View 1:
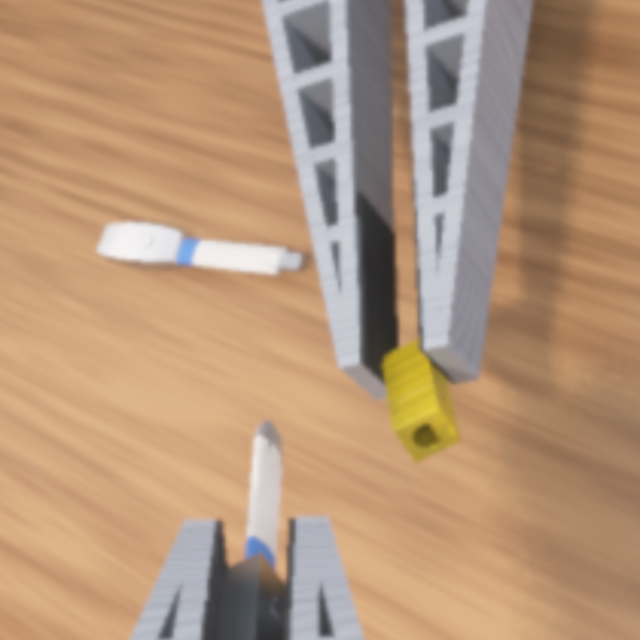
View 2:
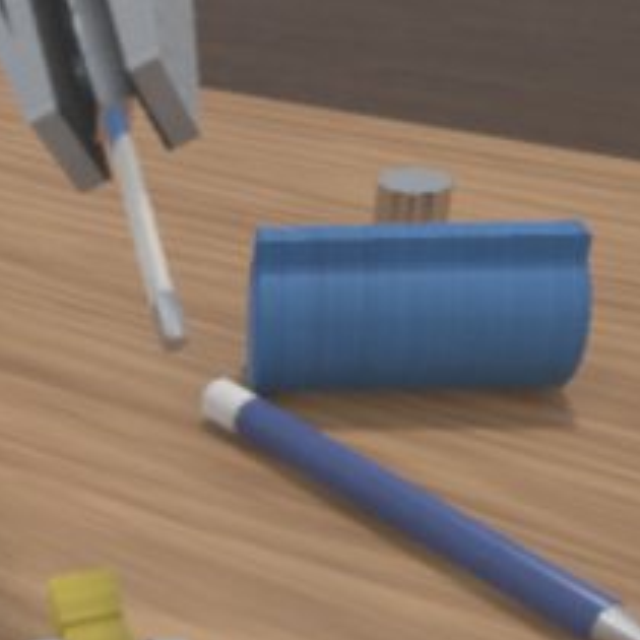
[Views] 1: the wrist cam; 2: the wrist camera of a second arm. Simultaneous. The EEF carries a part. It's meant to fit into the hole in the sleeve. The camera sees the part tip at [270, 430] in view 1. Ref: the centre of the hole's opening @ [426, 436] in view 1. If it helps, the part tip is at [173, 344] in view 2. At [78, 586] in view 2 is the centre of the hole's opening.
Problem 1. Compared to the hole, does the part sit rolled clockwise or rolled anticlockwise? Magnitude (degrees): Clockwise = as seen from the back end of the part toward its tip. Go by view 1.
Unclear from this view: somewhere between 30.0° clockwise and 5.0° anticlockwise. A closer look or another angle would help.
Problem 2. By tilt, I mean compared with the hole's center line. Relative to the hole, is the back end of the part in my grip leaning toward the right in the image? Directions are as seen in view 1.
No
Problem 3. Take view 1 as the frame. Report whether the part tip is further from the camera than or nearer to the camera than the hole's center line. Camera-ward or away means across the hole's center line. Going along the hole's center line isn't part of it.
nearer
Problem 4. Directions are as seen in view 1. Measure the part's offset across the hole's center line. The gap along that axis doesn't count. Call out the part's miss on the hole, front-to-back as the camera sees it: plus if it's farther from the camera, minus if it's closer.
-17.9 mm
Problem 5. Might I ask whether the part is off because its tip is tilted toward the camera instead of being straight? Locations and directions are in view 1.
No
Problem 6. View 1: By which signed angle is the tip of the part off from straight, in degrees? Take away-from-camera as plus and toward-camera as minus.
+2.5°
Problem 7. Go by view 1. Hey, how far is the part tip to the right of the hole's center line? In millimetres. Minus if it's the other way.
-24.8
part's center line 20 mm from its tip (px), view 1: [264, 507]
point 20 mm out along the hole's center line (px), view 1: [440, 510]
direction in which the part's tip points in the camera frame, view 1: [0.09, -0.65, 0.76]
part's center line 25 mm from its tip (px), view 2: [131, 184]
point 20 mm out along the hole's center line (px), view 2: [46, 465]
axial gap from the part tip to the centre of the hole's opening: 17.8 mm
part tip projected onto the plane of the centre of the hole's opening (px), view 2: [211, 462]
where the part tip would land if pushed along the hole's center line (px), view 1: [268, 367]
